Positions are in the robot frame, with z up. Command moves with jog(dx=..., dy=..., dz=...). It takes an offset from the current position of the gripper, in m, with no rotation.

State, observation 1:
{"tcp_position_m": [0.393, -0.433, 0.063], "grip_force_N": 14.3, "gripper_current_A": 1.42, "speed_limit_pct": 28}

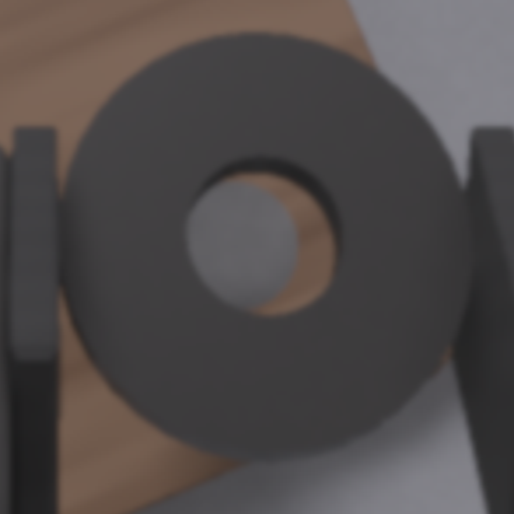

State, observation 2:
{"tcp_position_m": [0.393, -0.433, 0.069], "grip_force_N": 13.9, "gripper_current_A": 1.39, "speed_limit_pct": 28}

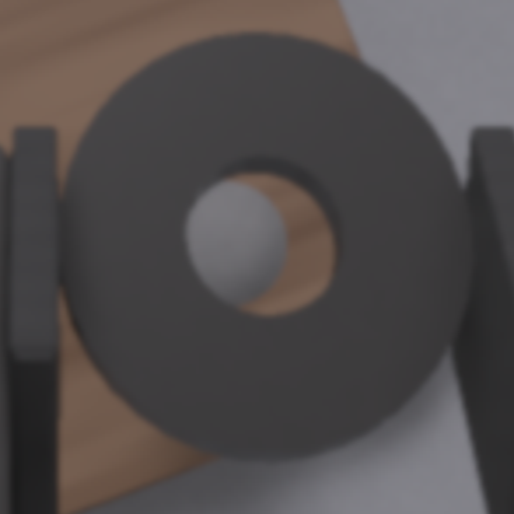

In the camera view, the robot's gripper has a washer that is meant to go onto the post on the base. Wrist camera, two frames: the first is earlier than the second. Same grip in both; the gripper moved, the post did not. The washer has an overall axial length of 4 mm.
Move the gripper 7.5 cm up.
jog(dx=0.000, dy=0.000, dz=0.075)
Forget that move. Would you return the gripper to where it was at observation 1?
jog(dx=0.000, dy=0.000, dz=-0.006)
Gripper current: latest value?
1.39 A
